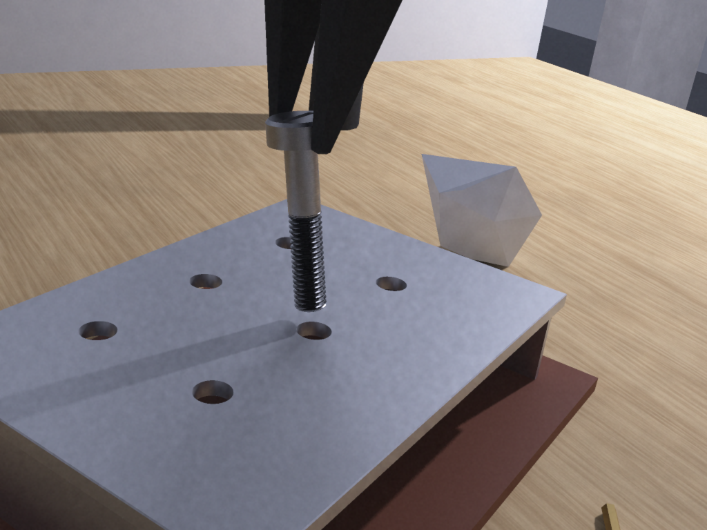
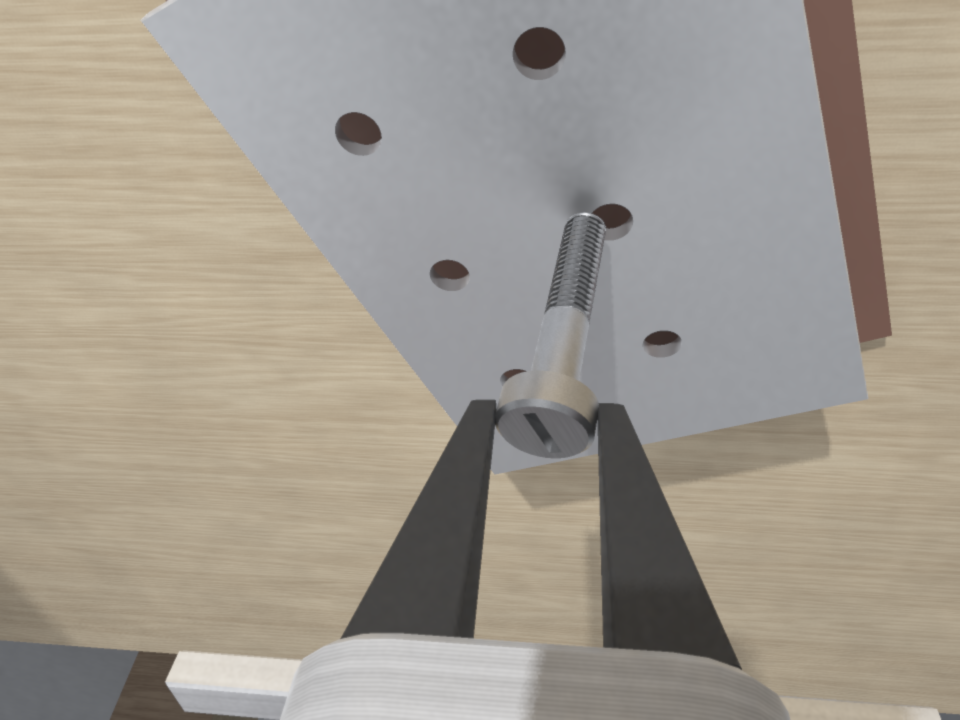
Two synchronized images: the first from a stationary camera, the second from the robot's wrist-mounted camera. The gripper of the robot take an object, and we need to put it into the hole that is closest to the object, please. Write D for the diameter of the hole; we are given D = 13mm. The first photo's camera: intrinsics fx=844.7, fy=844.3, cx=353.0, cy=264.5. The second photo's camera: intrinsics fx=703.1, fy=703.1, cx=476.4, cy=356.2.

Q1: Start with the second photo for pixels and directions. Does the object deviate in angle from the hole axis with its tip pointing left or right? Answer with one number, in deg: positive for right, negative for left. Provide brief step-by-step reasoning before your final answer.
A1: Tip at (585, 228)
50 mm back along its center line: (557, 364)
If it were straight, that would be at (587, 354)
The difference has a component of 31.0 px left
At about 4.25 px/mm, that's 31.0 / 4.25 = 7.3 mm
Its tail end leans asin(7.3 / 50) = 8° that way, so its tip points right
Final answer: 8

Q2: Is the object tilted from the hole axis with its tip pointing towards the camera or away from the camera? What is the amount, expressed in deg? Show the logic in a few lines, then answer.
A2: Tip at (585, 228)
50 mm back along its center line: (557, 364)
If it were straight, that would be at (587, 354)
The difference has a component of 10.8 px away from the camera
At about 2.93 px/mm, that's 10.8 / 2.93 = 3.7 mm
Its tail end leans asin(3.7 / 50) = 4° that way, so its tip points towards the camera
Final answer: 4° towards

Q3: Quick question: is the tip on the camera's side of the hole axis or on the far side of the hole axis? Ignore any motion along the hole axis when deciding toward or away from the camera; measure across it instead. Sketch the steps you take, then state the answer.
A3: The second photo: tip at (585, 228), hole at (610, 222)
The first photo: tip at (310, 305), hole at (314, 330)
Let g be the gap along the axis, d the offset away from the second photo's camera, and s the offset to the right in the second photo
s ≈ -7.1 mm
In the second photo it looks 0.9 mm out along the axis: 0.58 g + 0.82 d + 0.02 s = 0.9
In the first photo it looks 8.9 mm out along the axis: 0.86 g - 0.31 d - 0.39 s = 8.9
Solving: g = 6.0 mm, d = -3.0 mm
Final answer: Camera's side
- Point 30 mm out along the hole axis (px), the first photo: (321, 256)
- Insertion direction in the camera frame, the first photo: [-0.11, 0.90, 0.43]
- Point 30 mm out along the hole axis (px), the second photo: (614, 289)
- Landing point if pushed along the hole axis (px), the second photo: (585, 215)
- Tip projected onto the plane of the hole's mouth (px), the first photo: (309, 319)

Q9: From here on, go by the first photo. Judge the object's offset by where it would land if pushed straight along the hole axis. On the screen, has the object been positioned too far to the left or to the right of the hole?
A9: It has been positioned too far to the left.

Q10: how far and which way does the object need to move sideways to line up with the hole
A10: 2.1 mm right
